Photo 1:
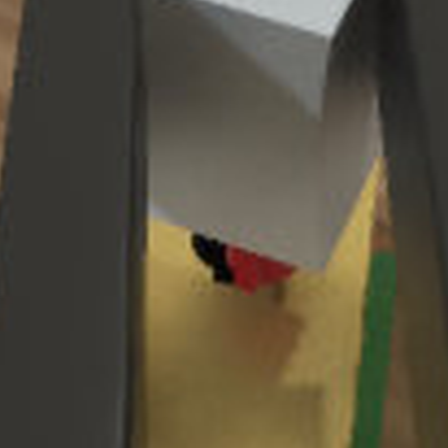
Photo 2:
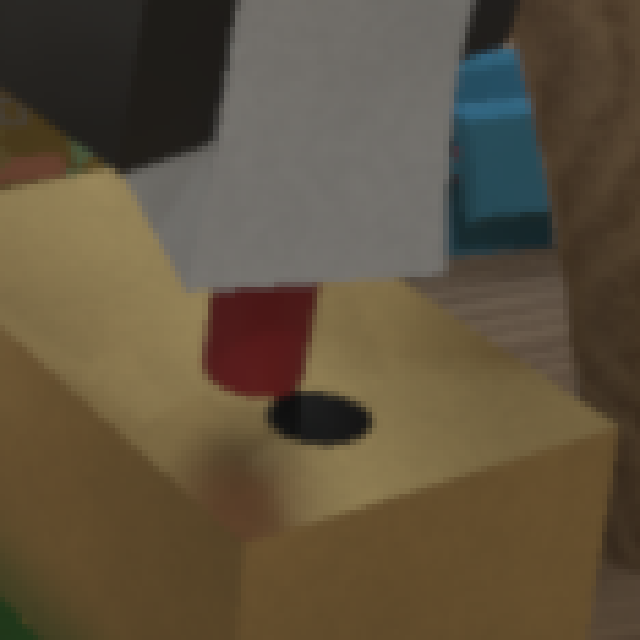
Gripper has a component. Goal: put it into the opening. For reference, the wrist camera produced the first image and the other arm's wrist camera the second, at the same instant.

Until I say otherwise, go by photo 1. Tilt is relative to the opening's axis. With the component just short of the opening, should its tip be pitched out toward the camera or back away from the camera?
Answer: Back away from the camera

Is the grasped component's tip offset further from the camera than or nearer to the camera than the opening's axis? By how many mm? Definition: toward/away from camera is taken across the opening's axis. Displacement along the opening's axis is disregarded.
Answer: 3.3 mm nearer

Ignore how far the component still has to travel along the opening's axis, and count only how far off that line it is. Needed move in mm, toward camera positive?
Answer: -3.3 mm

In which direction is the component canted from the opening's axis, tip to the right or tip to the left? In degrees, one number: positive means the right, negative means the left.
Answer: 0

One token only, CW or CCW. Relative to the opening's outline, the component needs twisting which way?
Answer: CCW

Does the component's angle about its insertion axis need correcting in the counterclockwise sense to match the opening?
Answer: Yes.

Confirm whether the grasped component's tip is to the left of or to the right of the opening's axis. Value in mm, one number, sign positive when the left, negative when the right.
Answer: -2.9

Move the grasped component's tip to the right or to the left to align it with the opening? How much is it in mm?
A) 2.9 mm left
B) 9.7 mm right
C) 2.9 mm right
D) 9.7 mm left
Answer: A
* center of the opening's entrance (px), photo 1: (230, 238)
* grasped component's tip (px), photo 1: (264, 253)
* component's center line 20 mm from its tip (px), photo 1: (264, 105)
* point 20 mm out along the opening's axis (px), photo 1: (225, 113)
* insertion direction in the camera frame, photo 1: [0.01, 0.57, 0.82]
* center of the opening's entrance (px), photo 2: (318, 417)
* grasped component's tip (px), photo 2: (252, 370)
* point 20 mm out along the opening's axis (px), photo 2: (343, 128)
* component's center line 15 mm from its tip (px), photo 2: (284, 163)
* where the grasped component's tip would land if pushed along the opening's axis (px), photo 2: (249, 410)
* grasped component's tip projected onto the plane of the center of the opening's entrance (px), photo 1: (265, 270)
